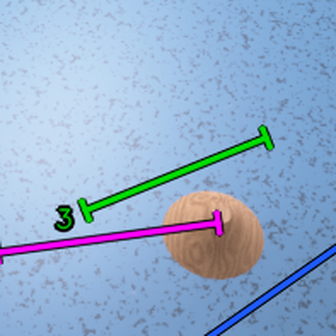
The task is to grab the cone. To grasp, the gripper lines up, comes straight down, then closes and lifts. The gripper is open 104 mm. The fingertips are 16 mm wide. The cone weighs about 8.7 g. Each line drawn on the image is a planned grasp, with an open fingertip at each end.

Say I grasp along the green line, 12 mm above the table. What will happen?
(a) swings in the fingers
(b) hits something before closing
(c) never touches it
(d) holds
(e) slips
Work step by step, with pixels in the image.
Open fingertips: (85, 210) and (266, 137)
Way in: clear.
Between the pads: nothing. They close 11 mm short of it.
Answer: c
